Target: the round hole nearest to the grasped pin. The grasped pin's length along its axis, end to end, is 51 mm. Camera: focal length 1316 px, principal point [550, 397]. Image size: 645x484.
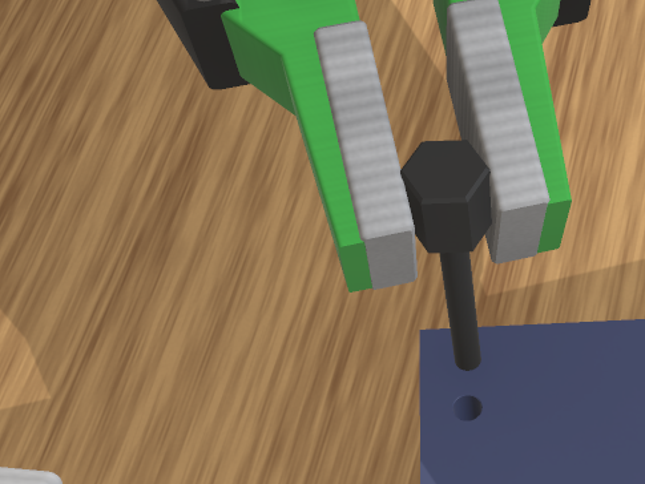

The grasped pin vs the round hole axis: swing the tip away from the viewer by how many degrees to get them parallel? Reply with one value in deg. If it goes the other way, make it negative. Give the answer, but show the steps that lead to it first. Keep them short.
Tip at [468, 361]
50 mm back along its center line: [444, 174]
If it were straight, that would be at [444, 174]
The difference has a component of 0.0 px toward the viewer
At about 5.76 px/mm, that's 0.0 / 5.76 = 0.0 mm
Its tail end leans asin(0.0 / 50) = 0° that way
=> 0

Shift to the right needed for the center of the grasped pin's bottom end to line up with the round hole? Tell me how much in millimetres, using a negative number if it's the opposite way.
-1.2

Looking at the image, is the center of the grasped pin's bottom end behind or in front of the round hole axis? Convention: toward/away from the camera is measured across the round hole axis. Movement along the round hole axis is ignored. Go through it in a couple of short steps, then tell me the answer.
Tip at [468, 361], round hole at [467, 407]
Gap along the axis ≈ 0.1 mm
Pushed straight in, it lands at [468, 361]
Its miss has a component of 45.5 px away from the viewer
Scale that way ≈ 5.14 px/mm
Offset = 45.5 / 5.14 = 8.9 mm
=> Behind

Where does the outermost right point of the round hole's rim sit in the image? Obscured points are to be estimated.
[481, 405]

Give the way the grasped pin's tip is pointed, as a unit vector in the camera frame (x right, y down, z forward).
[0.01, 0.49, 0.87]

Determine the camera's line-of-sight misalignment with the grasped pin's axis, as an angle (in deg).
31

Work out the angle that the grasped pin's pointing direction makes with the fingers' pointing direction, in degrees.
73
